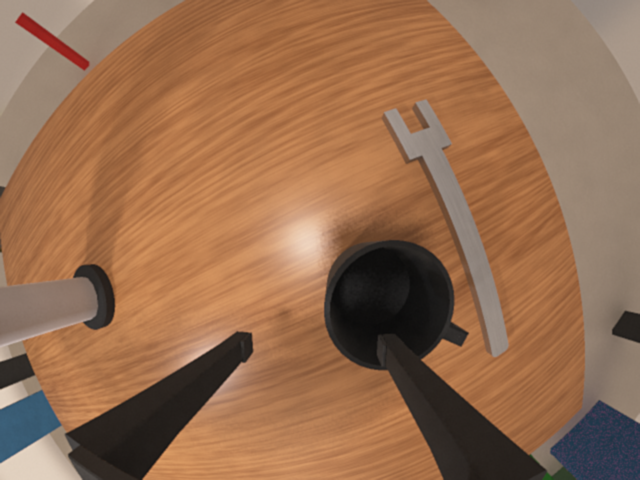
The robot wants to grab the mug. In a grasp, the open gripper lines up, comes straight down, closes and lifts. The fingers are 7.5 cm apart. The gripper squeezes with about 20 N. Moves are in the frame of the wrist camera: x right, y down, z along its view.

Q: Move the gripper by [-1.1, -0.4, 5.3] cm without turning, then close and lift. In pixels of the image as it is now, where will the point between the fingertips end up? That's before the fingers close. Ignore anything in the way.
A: [301, 314]

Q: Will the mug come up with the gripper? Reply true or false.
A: true
